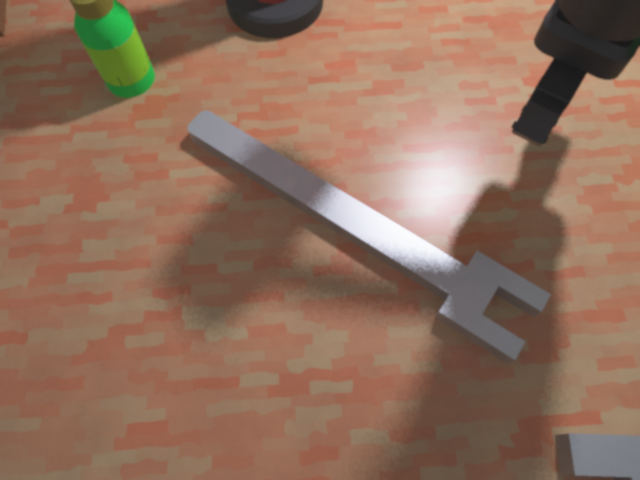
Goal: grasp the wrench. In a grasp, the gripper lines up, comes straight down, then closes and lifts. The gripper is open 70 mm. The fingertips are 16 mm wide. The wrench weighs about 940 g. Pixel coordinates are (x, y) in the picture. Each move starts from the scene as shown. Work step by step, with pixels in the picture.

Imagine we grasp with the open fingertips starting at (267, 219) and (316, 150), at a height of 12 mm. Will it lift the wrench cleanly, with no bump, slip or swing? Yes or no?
Way in: clear.
The fingers overlap it by 3 mm from their tips.
Width at the pads: 24 mm
Once gripped, the pads press on it head-on.
Weight: about 940 g
Center of mass: (363, 226), 63 mm horizontally from the middle of where it's gripped
That's more twist than the pads can resist.
Answer: No

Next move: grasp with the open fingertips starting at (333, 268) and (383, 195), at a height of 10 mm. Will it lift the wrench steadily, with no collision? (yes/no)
Way in: clear.
The fingers overlap it by 4 mm from their tips.
Width at the pads: 24 mm
Once gripped, the pads press on it head-on.
Weight: about 940 g
Center of mass: (363, 226), 0 mm horizontally from the middle of where it's gripped
The pads can hold that.
Answer: yes
